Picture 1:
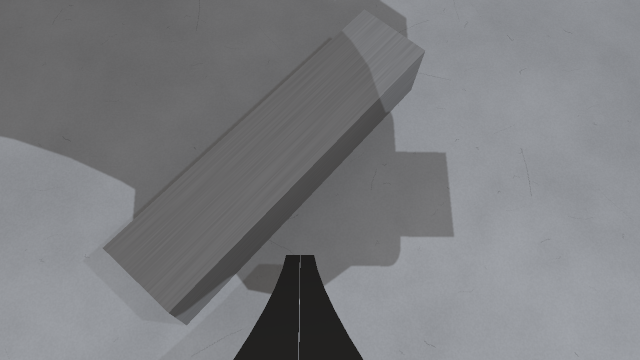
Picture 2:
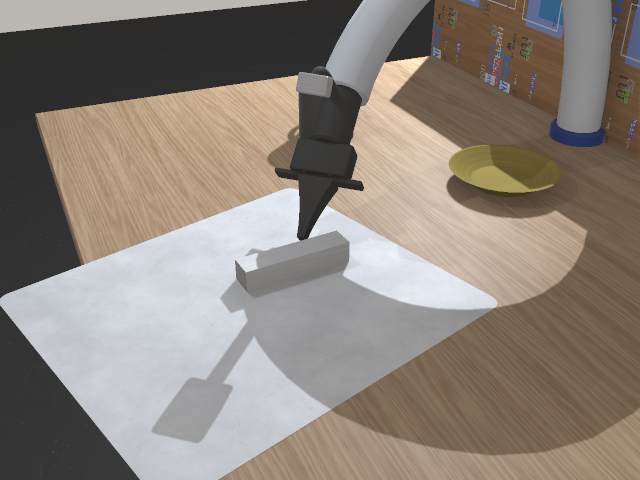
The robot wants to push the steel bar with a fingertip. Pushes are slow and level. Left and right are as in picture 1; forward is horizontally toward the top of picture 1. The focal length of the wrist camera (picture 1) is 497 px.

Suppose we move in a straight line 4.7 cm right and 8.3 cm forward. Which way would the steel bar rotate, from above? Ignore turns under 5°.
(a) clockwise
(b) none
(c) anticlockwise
b

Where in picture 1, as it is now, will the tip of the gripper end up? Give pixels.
(414, 76)

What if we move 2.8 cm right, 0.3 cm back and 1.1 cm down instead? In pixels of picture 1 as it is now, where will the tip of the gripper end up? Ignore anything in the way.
(376, 287)

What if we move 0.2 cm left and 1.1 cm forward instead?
(293, 240)
